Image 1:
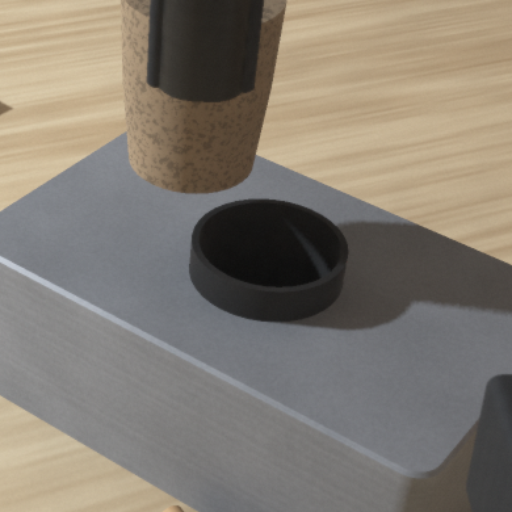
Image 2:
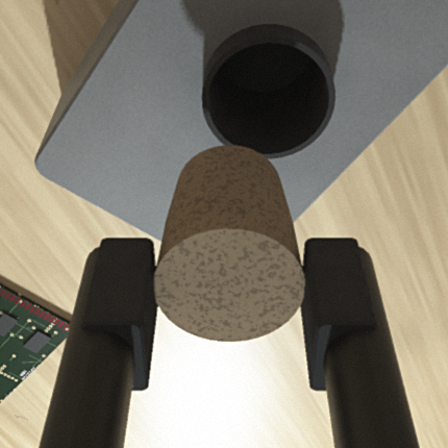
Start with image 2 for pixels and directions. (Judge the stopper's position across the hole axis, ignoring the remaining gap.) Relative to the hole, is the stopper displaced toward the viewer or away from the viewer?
Away from the viewer

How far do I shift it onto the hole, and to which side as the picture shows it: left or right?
10 mm to the right

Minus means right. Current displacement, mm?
10 mm
